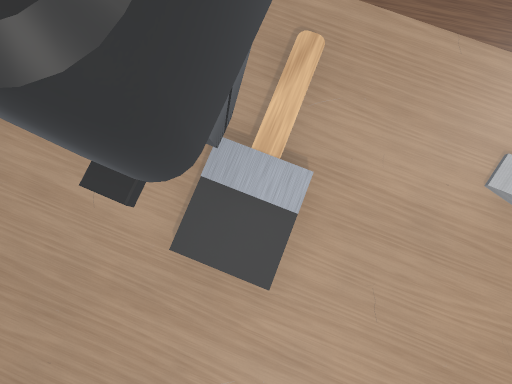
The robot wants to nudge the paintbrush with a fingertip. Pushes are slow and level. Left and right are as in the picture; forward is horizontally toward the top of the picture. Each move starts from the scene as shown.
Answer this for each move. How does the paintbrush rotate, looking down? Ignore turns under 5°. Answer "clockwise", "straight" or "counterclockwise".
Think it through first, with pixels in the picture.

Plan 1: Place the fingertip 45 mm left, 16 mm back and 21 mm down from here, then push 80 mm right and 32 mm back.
Center of mass: [258, 171]
Path: [145, 169] to [280, 222]
Looking along the push, its line passes 23 mm right of the center of mass.
Pushing on the right turns it counterclockwise.
Answer: counterclockwise

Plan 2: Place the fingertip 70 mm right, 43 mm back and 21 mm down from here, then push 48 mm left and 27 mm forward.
Center of mass: [258, 171]
Path: [340, 214] to [257, 168]
Looking along the push, its line passes 1 mm right of the center of mass.
That leaves almost no lever to turn it.
Answer: straight

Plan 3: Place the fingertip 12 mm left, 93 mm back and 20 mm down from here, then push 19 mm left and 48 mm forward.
Center of mass: [258, 171]
Path: [197, 304] to [166, 217]
Looking along the push, its line passes 60 mm left of the center of mass.
Pushing on the left turns it clockwise.
Answer: clockwise

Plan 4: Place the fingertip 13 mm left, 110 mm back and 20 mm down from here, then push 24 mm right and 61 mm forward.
Center of mass: [258, 171]
Path: [194, 336] to [240, 223]
Looking along the push, its line passes 1 mm right of the center of mass.
That leaves almost no lever to turn it.
Answer: straight

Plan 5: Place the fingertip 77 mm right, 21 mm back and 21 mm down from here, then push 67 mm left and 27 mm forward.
Center of mass: [258, 171]
Path: [351, 177] to [238, 134]
Looking along the push, its line passes 17 mm right of the center of mass.
Pushing on the right turns it counterclockwise.
Answer: counterclockwise
